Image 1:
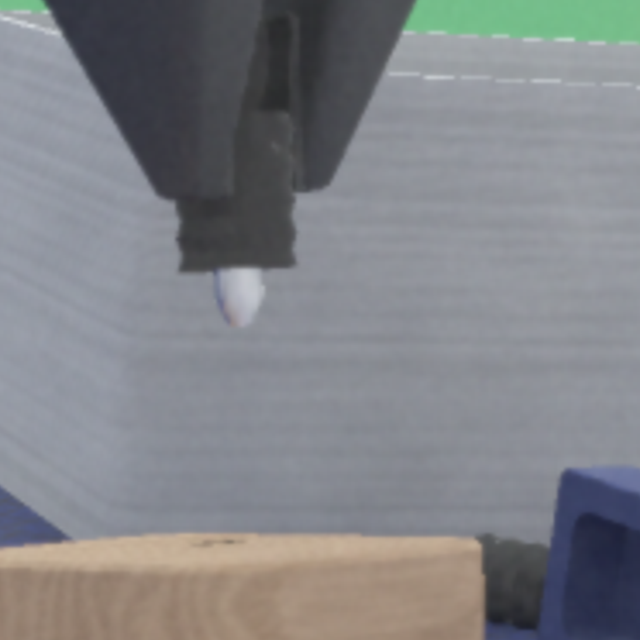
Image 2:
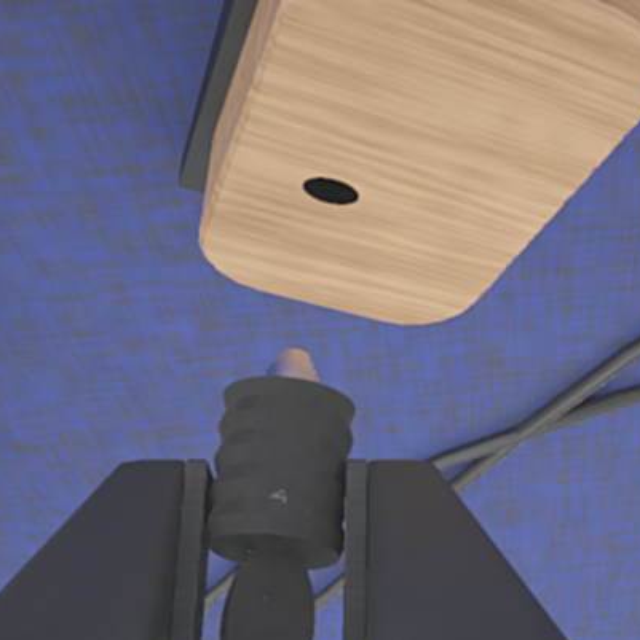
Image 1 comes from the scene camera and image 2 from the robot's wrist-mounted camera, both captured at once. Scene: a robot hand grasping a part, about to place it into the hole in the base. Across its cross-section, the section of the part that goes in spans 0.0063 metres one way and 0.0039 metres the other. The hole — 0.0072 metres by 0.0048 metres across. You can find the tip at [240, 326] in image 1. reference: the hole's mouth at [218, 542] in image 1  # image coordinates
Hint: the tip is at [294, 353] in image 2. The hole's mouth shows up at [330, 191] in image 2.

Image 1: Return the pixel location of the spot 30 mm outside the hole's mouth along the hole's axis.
[207, 275]
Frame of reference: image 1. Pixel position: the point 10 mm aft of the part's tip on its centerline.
[236, 235]
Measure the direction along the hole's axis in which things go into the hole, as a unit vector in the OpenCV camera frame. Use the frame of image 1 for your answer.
[0.05, 0.98, 0.21]
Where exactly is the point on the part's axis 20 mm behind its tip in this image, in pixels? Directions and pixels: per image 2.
[277, 525]
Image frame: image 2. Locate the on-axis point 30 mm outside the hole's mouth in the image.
[310, 413]
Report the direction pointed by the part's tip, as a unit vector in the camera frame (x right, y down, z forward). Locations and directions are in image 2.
[0.05, -0.92, 0.39]
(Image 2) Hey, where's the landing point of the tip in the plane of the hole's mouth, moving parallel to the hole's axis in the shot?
[312, 175]
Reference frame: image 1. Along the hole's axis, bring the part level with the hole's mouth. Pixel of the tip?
[248, 541]
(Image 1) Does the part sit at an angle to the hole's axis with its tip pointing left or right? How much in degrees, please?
0°
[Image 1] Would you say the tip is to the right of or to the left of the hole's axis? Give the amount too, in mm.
right, 3 mm
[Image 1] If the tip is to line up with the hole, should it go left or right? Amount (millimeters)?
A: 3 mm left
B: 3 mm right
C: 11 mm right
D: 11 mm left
A
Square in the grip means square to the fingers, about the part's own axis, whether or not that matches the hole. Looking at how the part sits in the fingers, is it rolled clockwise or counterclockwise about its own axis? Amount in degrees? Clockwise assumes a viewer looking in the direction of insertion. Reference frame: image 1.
clockwise, 20°
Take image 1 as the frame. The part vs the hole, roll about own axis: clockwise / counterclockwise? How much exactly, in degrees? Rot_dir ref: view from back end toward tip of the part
counterclockwise, 1°
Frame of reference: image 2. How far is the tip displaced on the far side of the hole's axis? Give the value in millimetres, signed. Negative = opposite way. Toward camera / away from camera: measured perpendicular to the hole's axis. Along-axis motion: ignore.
-3
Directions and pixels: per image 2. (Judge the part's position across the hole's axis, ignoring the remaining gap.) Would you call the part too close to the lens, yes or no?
Yes
